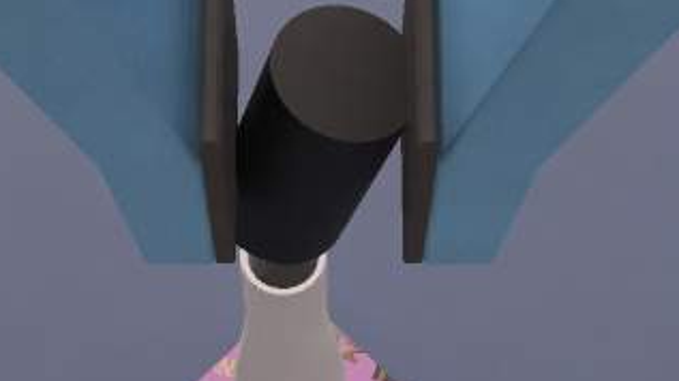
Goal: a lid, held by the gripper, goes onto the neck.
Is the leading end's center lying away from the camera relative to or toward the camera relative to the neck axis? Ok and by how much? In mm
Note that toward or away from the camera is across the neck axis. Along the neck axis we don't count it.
toward, 0.7 mm

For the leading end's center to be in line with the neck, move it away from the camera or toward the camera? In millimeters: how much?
away, 0.7 mm
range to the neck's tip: 20.0 cm
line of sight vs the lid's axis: 30 degrees
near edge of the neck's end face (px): (285, 296)
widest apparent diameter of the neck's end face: 87 px
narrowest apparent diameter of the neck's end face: 81 px
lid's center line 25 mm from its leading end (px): (340, 85)
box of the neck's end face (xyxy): [239, 215, 326, 295]

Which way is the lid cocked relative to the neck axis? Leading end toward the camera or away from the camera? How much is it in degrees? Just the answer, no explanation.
toward, 3 degrees

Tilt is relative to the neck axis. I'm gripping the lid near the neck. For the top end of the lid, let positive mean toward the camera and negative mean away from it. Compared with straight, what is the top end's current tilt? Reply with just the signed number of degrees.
-3
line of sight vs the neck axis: 22 degrees
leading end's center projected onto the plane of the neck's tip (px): (283, 260)
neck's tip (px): (283, 255)
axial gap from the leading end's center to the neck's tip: 17.0 mm
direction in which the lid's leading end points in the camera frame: [-0.25, 0.40, 0.88]
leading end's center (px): (279, 203)
